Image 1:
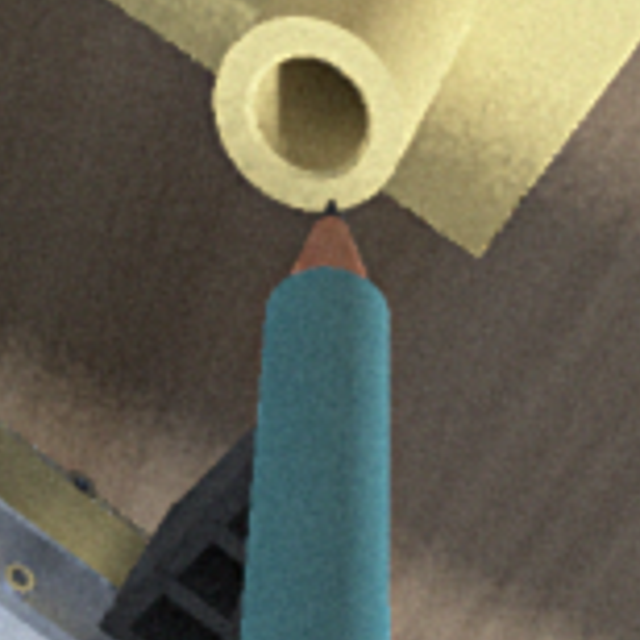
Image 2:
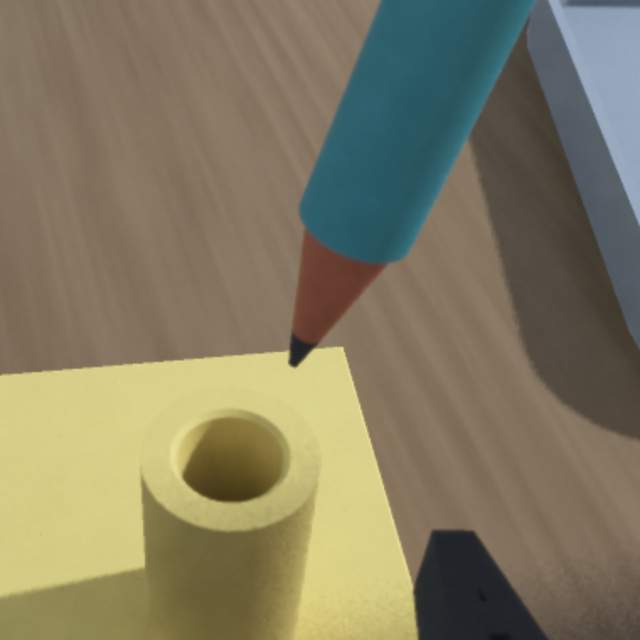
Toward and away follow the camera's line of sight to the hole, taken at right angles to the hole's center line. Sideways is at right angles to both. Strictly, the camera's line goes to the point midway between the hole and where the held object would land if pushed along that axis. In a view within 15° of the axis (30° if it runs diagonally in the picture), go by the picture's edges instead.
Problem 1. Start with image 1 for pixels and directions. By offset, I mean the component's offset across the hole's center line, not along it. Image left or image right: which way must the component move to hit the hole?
Image left
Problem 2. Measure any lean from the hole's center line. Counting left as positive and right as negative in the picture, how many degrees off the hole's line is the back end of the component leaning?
-15°
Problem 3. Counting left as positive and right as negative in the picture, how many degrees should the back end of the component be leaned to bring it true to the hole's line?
15°
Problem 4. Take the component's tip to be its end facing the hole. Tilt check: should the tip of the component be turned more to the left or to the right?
right
